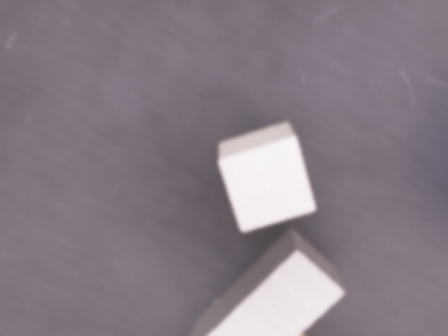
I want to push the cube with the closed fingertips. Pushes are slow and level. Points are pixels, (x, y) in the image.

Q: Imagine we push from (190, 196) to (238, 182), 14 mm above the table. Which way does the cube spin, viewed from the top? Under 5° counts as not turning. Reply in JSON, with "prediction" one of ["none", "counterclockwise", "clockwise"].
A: {"prediction": "none"}
